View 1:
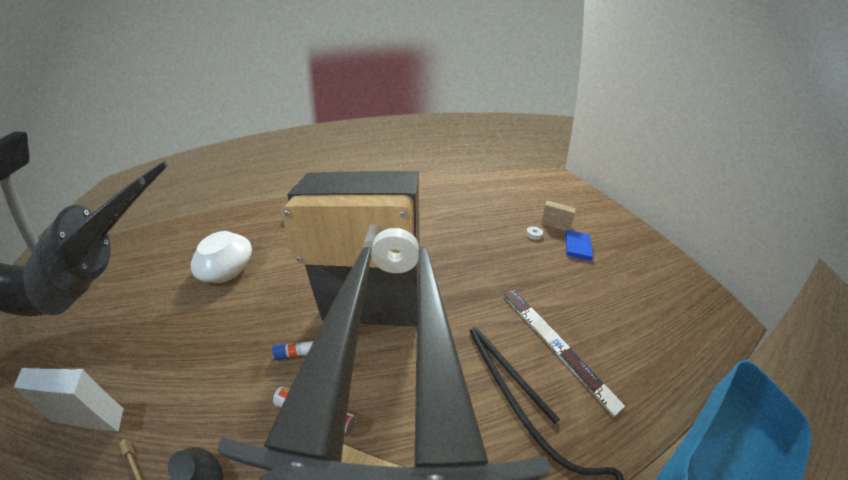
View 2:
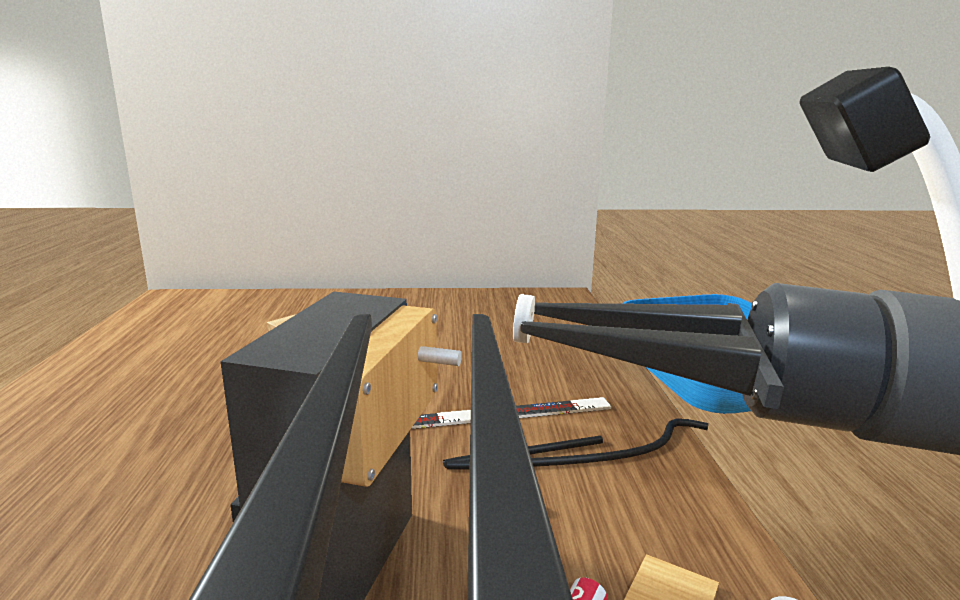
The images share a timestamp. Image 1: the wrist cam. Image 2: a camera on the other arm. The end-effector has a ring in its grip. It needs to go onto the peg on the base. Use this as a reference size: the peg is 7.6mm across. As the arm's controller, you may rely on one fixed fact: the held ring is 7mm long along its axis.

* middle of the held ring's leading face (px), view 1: [395, 247]
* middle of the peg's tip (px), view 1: [369, 245]
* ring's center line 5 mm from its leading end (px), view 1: [395, 253]
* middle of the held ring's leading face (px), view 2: [517, 317]
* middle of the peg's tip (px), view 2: [459, 358]
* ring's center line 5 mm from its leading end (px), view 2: [527, 319]
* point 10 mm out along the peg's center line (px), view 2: [479, 360]
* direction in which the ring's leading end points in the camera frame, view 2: [-0.97, -0.13, 0.18]
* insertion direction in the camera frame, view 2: [-0.97, -0.09, 0.24]
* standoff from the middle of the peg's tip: 23.9 mm
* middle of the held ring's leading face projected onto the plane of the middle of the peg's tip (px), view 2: [471, 313]
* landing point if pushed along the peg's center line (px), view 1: [400, 223]
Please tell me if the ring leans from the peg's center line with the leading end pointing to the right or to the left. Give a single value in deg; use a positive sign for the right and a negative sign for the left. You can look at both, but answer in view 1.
-3
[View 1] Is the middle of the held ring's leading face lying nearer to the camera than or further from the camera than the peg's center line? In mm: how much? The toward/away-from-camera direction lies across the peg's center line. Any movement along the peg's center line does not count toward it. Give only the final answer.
21.6 mm nearer
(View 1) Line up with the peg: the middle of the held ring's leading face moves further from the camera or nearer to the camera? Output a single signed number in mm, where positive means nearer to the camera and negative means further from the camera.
-21.6
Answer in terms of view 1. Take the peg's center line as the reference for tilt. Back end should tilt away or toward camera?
toward
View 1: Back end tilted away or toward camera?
away
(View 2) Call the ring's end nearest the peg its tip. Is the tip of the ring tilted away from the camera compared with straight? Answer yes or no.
no
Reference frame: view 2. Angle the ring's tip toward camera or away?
away
